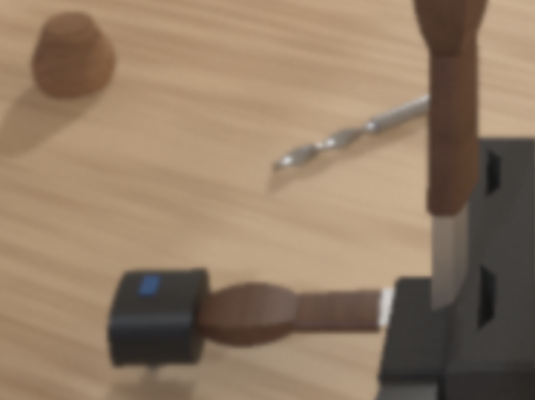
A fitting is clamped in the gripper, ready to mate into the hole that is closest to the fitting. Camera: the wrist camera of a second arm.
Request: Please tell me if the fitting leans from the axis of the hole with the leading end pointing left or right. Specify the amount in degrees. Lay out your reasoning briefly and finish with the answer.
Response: Leading end at (452, 287)
30 mm back along its center line: (454, 66)
If it were straight, that would be at (441, 91)
The difference has a component of 12.8 px right
At about 8.37 px/mm, that's 12.8 / 8.37 = 1.5 mm
Its rear end leans asin(1.5 / 30) = 3° that way, so its leading end points left
=> left, 3 degrees
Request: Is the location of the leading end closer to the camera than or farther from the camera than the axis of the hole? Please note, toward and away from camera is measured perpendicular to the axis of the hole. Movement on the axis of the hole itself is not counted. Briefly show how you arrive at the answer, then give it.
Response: Leading end at (452, 287), hole at (487, 296)
Gap along the axis ≈ 3.6 mm
Pushed straight in, it lands at (453, 308)
Its miss has a component of 9.7 px closer to the camera
Scale that way ≈ 5.77 px/mm
Offset = 9.7 / 5.77 = 1.7 mm
=> closer
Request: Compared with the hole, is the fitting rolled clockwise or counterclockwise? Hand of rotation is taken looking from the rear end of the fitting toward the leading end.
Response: clockwise
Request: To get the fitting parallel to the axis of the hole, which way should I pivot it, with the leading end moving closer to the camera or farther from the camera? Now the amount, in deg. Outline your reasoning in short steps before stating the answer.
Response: If it were straight, the fitting would be seen about 46° from end-on
It's seen about 58° from end-on
Its rear end leans 58 - 46 = 12° farther from the camera, so its leading end points closer to the camera
=> farther, 12 degrees
